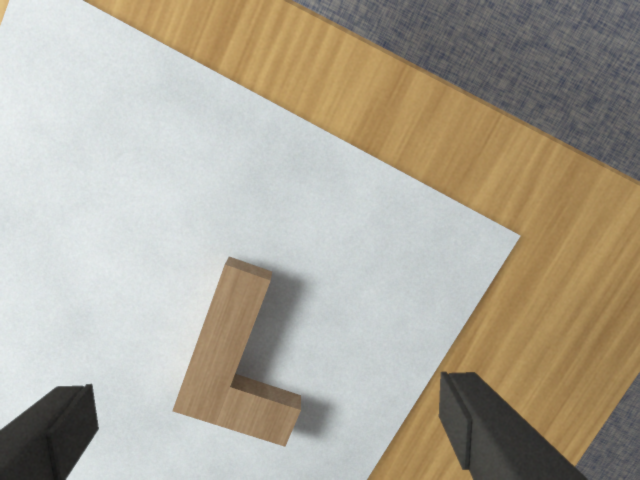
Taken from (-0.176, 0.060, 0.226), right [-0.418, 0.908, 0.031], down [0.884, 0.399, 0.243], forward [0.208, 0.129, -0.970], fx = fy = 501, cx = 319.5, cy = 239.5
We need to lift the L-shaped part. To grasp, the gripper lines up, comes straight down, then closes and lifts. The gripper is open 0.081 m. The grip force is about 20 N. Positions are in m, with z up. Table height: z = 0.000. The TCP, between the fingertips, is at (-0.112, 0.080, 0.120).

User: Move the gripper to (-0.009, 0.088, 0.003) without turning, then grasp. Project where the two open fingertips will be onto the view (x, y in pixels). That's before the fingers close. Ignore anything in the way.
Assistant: (138, 448) and (298, 442)

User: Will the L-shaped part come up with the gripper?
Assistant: No
